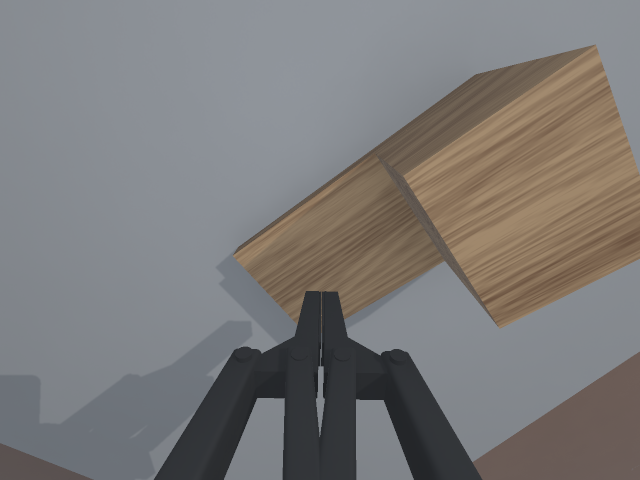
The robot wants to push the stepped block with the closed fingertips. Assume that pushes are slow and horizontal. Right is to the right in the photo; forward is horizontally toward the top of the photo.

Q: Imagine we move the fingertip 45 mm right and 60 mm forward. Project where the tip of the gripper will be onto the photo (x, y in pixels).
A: (468, 139)

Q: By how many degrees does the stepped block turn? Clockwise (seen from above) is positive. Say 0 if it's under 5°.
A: 27

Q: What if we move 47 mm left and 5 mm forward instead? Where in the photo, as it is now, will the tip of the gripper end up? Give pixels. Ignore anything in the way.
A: (198, 289)

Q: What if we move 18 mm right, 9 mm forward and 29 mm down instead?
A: (360, 249)

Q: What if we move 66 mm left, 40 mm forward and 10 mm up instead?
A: (109, 209)

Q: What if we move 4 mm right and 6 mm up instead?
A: (332, 310)
